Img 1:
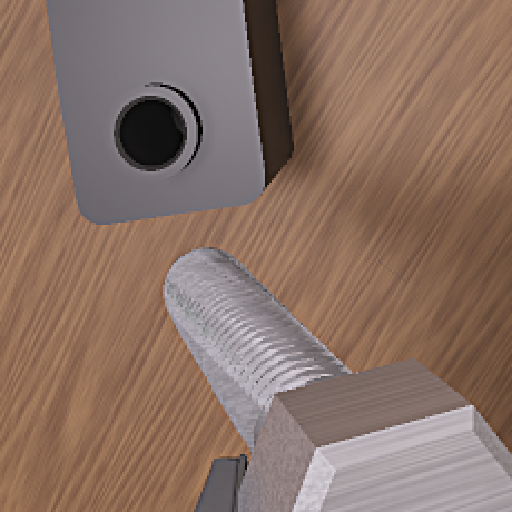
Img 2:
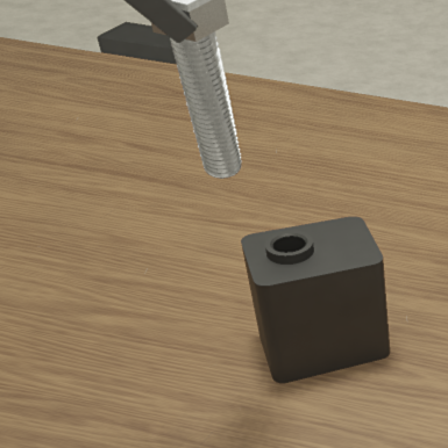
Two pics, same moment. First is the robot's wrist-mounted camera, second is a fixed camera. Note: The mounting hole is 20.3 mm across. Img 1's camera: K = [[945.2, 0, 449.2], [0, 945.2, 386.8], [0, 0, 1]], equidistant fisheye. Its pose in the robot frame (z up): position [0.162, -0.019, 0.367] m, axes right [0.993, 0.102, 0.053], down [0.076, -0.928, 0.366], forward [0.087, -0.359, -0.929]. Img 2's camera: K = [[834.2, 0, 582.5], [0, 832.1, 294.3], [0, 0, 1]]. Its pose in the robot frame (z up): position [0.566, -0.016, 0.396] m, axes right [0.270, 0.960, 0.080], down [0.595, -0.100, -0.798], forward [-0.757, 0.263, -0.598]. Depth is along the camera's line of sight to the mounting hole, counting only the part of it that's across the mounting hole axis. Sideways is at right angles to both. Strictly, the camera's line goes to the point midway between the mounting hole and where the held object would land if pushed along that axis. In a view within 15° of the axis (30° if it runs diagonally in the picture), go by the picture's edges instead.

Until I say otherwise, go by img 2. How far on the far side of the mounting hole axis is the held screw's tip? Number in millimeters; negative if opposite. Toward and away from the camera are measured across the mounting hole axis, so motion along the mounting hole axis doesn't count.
-29.9

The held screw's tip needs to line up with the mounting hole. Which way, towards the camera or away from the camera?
Away

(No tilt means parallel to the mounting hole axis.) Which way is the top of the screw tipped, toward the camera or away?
toward

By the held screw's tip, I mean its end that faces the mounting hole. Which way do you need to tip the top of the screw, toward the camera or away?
away
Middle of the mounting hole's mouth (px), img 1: (150, 133)
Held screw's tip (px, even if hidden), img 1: (204, 288)
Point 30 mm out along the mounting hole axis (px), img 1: (122, 146)
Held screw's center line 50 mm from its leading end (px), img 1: (257, 356)
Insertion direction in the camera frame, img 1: [-0.05, -0.37, 0.93]
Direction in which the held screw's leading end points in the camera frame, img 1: [-0.42, -0.34, 0.84]
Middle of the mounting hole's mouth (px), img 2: (289, 242)
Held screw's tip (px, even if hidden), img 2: (223, 165)
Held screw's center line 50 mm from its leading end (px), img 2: (207, 100)
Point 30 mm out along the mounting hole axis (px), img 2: (282, 202)
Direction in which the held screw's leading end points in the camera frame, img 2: [-0.21, 0.52, 0.83]
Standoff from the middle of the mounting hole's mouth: 74.8 mm
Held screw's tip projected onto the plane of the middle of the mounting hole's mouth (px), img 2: (245, 275)
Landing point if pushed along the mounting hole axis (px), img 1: (252, 222)

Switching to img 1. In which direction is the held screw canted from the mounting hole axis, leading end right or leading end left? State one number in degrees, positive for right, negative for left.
-22

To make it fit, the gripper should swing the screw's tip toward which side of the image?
Right
